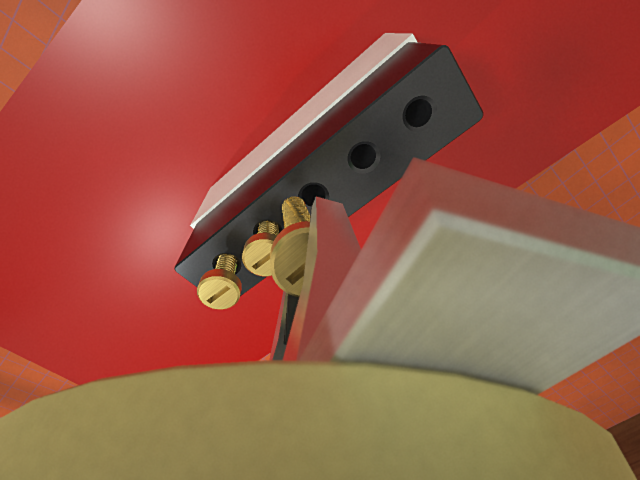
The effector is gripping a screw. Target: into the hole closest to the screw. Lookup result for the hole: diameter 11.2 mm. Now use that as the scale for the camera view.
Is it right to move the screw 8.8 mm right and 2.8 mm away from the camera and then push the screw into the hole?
Not yet. Swing the screw's rear end 4 degrees left and 12 degrees away from the camera, pivoting on its tip. Then make that move, and slide it straight in.
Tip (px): (294, 207)
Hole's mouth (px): (313, 197)
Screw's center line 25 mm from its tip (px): (298, 224)
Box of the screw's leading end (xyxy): [282, 196, 305, 218]
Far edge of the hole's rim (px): (314, 208)
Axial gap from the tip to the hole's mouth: 15.8 mm
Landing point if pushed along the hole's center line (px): (294, 192)
